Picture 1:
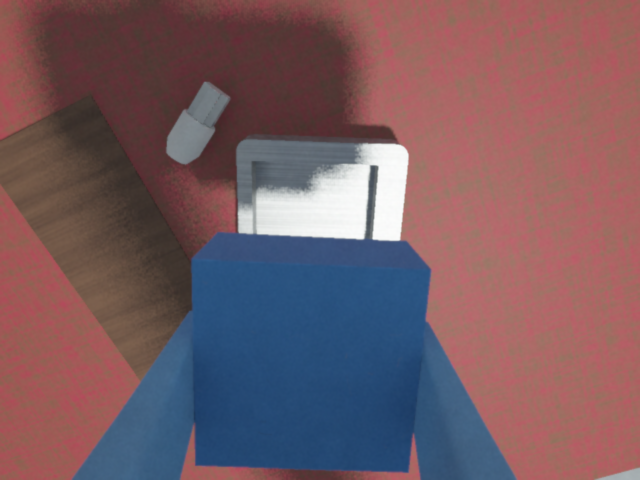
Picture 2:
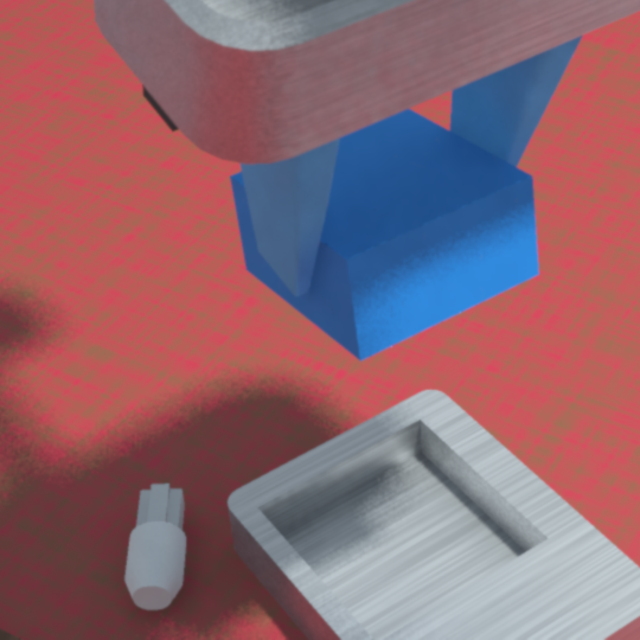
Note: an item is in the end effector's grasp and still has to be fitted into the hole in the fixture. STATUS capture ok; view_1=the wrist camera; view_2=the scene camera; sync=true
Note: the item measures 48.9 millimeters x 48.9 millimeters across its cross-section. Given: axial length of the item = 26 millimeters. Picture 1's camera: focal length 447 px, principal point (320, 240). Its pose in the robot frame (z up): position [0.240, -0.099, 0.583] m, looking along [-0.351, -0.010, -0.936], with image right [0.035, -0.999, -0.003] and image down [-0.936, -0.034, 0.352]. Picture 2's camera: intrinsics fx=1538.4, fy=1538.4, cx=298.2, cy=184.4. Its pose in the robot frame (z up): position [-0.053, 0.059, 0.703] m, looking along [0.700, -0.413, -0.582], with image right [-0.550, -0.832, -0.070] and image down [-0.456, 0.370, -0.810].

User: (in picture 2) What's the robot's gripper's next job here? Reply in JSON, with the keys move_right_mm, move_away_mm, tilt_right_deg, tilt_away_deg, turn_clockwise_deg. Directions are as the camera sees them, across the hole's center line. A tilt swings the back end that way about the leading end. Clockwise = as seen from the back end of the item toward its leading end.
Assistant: {"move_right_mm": -0.2, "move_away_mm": 0.1, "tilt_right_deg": 4, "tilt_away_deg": -6, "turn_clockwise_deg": -1}
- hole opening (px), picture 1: (313, 223)
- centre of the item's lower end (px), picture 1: (308, 323)
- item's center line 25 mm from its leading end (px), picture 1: (307, 370)
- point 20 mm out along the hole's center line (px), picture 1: (312, 239)
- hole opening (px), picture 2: (400, 522)
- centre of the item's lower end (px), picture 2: (389, 272)
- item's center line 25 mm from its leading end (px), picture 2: (377, 179)
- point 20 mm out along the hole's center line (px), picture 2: (397, 469)
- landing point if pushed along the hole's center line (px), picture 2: (400, 523)
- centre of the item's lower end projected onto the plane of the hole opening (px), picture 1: (313, 224)
